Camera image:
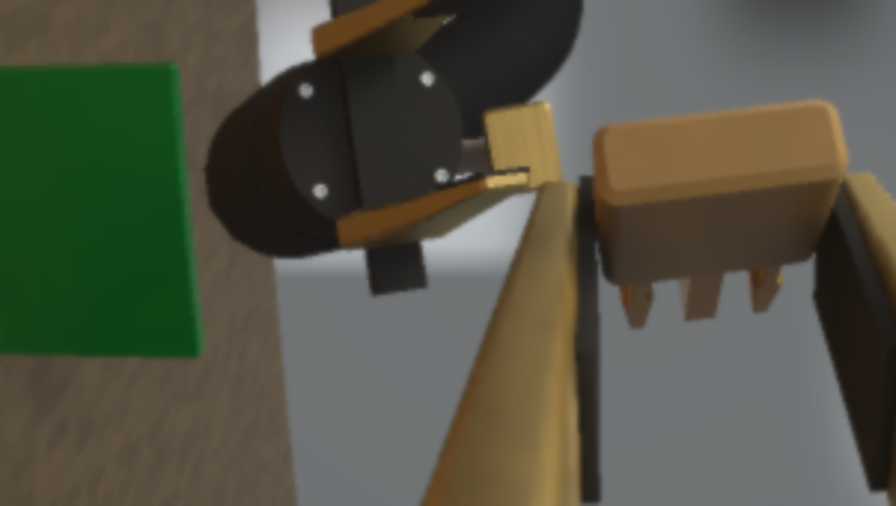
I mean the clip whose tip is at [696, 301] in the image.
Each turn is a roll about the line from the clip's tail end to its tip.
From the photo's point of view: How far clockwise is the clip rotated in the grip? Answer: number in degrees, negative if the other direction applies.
-6
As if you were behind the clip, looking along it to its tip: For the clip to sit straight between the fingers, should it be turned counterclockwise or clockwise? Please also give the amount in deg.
clockwise, 6°
